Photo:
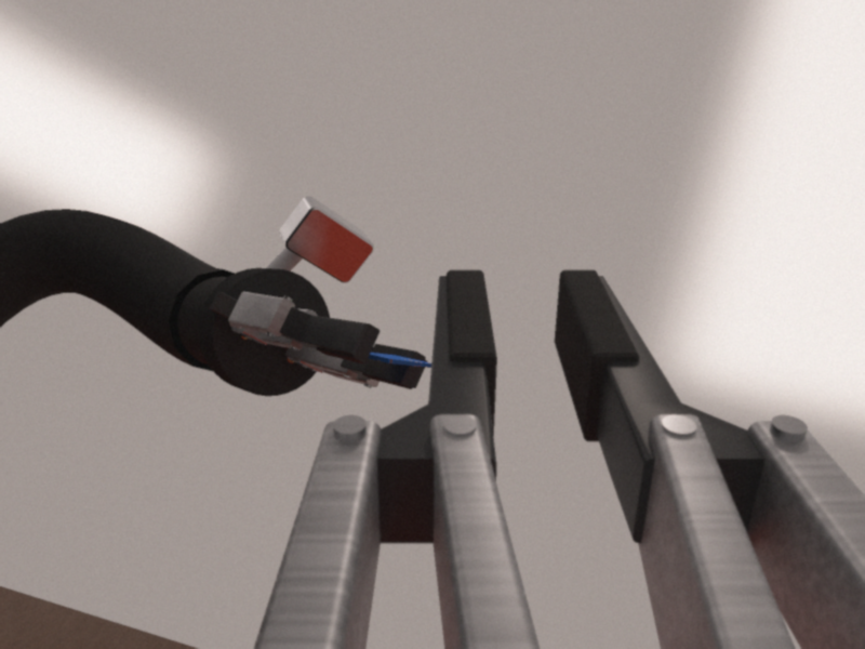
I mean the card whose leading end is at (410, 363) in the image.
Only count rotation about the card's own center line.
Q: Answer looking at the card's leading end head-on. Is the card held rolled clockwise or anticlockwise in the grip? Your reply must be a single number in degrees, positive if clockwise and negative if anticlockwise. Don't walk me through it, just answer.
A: -19
